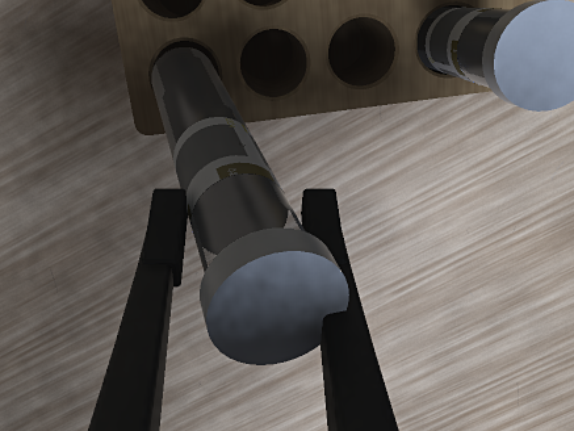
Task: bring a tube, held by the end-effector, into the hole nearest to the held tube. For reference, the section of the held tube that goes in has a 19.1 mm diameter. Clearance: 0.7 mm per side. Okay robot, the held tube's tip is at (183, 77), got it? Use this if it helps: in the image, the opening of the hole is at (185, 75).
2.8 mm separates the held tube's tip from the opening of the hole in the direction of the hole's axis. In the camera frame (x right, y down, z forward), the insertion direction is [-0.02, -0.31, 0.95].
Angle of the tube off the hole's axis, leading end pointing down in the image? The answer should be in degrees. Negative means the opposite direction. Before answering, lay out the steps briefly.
Leading end at (183, 77)
50 mm back along its center line: (213, 151)
If it were straight, that would be at (165, 103)
The difference has a component of 49.9 px down in the image
At about 4.36 px/mm, that's 49.9 / 4.36 = 11.4 mm
Its tail end leans asin(11.4 / 50) = 13° that way, so its leading end points up in the image
=> -13
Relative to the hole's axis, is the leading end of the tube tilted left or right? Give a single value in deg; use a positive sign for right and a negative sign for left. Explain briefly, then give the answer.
Leading end at (183, 77)
50 mm back along its center line: (213, 151)
If it were straight, that would be at (165, 103)
The difference has a component of 45.9 px right
At about 4.42 px/mm, that's 45.9 / 4.42 = 10.4 mm
Its tail end leans asin(10.4 / 50) = 12° that way, so its leading end points left
=> -12
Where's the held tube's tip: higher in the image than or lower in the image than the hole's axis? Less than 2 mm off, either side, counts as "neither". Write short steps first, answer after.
Leading end at (183, 77), hole at (185, 75)
Gap along the axis ≈ 2.8 mm
Pushed straight in, it lands at (183, 76)
Its miss has a component of 0.7 px down in the image
Scale that way ≈ 3.32 px/mm
Offset = 0.7 / 3.32 = 0.2 mm
=> neither
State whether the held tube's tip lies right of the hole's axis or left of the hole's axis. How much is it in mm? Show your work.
Leading end at (183, 77), hole at (185, 75)
Gap along the axis ≈ 2.8 mm
Pushed straight in, it lands at (183, 76)
Its miss has a component of 1.7 px left
Scale that way ≈ 3.28 px/mm
Offset = 1.7 / 3.28 = 0.5 mm
=> Left, 0.5 mm
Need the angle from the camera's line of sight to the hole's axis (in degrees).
8°
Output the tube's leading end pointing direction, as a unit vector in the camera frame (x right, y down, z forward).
[-0.23, -0.51, 0.83]
